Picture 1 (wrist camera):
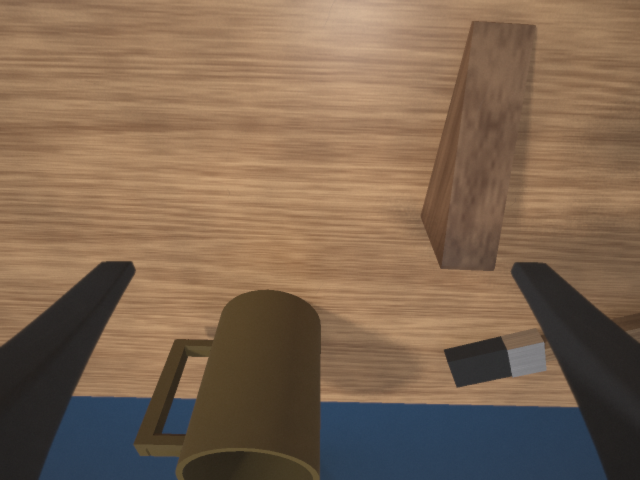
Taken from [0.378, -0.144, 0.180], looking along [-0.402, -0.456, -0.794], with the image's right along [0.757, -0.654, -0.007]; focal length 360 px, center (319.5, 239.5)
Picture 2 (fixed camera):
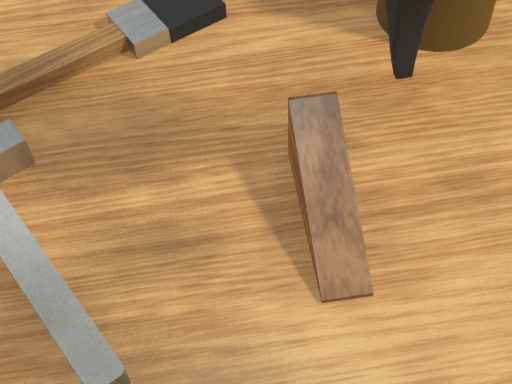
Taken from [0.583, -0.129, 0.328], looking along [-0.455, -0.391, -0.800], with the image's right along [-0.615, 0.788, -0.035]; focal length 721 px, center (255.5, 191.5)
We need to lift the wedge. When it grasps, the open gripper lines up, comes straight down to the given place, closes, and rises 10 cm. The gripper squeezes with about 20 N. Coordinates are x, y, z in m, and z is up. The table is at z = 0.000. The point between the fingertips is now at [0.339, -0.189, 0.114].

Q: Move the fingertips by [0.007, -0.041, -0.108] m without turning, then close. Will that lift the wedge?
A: No.
